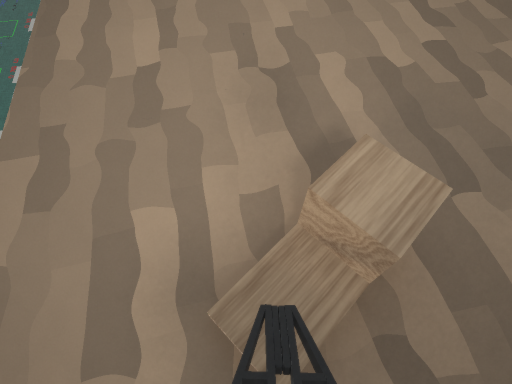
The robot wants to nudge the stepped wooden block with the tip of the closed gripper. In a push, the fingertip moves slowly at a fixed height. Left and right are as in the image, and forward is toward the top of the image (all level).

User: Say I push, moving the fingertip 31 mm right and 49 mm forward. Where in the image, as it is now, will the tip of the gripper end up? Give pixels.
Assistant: (341, 197)

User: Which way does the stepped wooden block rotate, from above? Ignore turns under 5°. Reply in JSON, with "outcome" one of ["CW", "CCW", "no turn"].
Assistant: {"outcome": "CW"}

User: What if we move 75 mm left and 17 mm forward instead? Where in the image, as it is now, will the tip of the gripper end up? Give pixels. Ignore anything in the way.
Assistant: (88, 264)
